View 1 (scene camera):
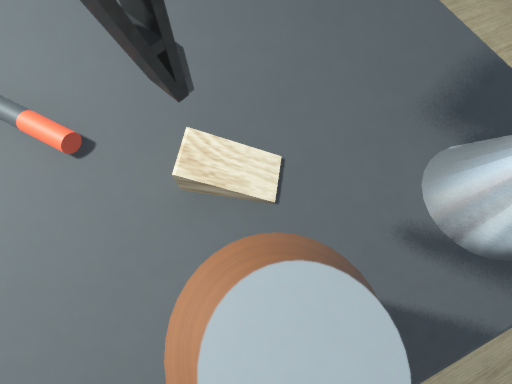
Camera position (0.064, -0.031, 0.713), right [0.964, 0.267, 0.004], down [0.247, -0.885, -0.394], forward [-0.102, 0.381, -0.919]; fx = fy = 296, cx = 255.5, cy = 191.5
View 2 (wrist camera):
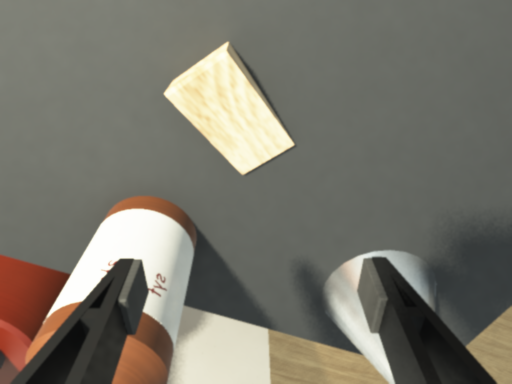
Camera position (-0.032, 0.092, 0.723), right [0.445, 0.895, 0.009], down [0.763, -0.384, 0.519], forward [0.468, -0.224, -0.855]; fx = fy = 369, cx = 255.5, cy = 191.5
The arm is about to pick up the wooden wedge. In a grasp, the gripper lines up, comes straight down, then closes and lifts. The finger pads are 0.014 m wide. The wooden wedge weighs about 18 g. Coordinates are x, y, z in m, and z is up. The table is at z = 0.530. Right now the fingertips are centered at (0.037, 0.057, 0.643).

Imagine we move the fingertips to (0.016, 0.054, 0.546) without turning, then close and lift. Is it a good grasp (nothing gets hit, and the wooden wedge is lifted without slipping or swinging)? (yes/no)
no

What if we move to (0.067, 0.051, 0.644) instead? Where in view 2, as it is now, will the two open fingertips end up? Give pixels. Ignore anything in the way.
(182, 343) and (370, 342)

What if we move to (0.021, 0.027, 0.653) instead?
(9, 300) and (243, 298)

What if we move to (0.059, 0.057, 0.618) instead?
(194, 266) and (361, 266)
